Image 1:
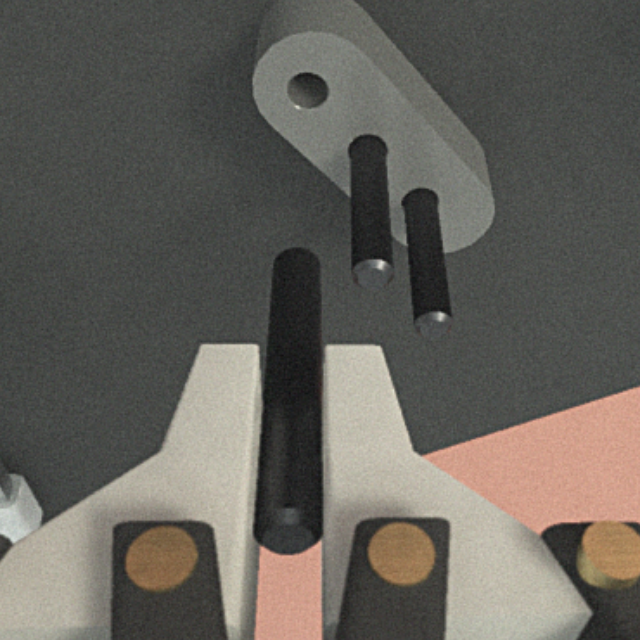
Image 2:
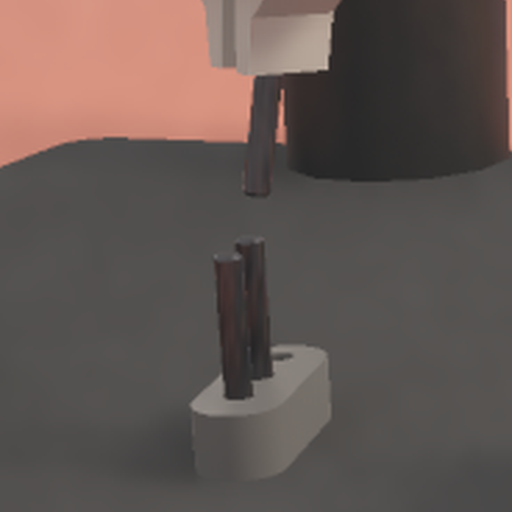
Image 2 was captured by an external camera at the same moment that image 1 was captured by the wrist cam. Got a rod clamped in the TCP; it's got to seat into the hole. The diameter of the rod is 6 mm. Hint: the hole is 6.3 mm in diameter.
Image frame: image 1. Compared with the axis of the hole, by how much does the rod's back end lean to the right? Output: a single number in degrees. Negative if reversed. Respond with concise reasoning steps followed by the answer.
Tip at [297, 263]
30 mm back along its center line: [291, 436]
If it were straight, that would be at [286, 473]
The difference has a component of 3.1 px to the right
At about 10.28 px/mm, that's 3.1 / 10.28 = 0.3 mm
Its back end leans asin(0.3 / 30) = 1° that way, so its tip points to the left
Answer: 1

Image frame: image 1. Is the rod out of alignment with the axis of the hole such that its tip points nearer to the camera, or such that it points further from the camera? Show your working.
Tip at [297, 263]
30 mm back along its center line: [291, 436]
If it were straight, that would be at [286, 473]
The difference has a component of 31.6 px nearer to the camera
At about 5.4 px/mm, that's 31.6 / 5.4 = 5.9 mm
Its back end leans asin(5.9 / 30) = 11° that way, so its tip points further from the camera
Answer: further

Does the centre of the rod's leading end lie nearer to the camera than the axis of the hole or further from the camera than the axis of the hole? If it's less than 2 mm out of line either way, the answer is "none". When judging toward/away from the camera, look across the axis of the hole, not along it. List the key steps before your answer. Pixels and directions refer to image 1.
Image 1: tip at [297, 263], hole at [307, 91]
Image 2: tip at [256, 196], hole at [278, 356]
Let g be the gap along the axis, d the offset away from image 1's camera, and s the offset to the right in image 1
s ≈ -0.3 mm
In image 1 it looks 20.8 mm out along the axis: 0.53 g + 0.85 d = 20.8
In image 2 it looks 33.5 mm out along the axis: 0.96 g - 0.12 d - 0.24 s = 33.5
Solving: g = 35.1 mm, d = 2.6 mm
Answer: further

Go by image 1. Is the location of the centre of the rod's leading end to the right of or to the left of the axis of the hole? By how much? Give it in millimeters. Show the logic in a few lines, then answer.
Tip at [297, 263], hole at [307, 91]
Gap along the axis ≈ 35.1 mm
Pushed straight in, it lands at [305, 106]
Its miss has a component of 1.7 px to the left
Scale that way ≈ 6.51 px/mm
Offset = 1.7 / 6.51 = 0.3 mm
Answer: 0.3 mm left
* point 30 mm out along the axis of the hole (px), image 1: [301, 222]
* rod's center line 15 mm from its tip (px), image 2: [263, 123]
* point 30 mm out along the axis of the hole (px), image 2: [269, 218]
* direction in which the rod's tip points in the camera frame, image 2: [-0.12, 0.94, 0.33]
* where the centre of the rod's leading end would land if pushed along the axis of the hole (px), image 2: [267, 358]
